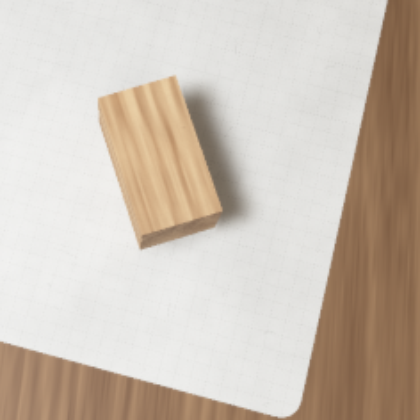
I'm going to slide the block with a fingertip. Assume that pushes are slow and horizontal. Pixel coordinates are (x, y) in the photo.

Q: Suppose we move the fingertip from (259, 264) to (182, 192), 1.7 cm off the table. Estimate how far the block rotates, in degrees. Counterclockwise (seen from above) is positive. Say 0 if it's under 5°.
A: 0
